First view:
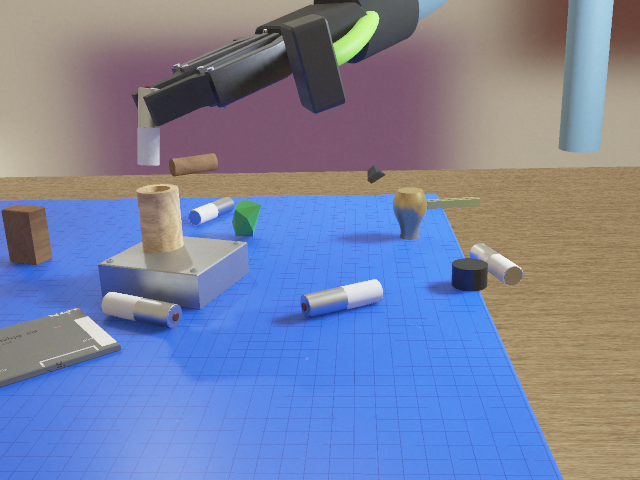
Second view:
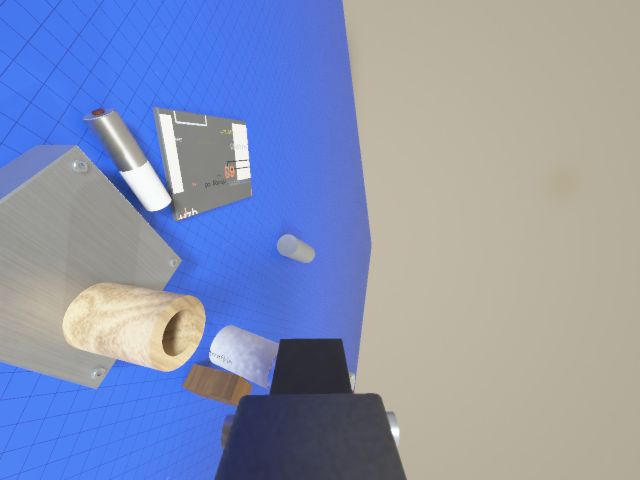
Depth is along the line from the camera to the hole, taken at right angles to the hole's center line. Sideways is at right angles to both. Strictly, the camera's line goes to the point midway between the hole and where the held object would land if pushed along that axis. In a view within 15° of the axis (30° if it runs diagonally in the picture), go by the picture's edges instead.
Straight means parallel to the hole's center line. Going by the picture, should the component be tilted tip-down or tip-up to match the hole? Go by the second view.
tip-down

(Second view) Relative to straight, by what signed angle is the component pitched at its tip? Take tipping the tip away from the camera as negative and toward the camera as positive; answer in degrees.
-4°

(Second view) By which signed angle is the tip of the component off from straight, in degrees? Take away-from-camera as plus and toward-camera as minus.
+4°

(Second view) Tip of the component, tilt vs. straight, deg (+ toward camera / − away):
-4°

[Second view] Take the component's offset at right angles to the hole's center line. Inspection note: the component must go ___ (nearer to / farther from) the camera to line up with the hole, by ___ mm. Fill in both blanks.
Nearer to, 4.9 mm

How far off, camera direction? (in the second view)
4.9 mm too far from the camera.

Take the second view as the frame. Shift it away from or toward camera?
Toward

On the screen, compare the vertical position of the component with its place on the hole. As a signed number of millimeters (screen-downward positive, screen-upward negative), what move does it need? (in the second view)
-0.9 mm

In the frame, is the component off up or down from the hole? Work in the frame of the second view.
down

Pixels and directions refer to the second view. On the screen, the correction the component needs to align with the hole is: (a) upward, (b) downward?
(a) upward
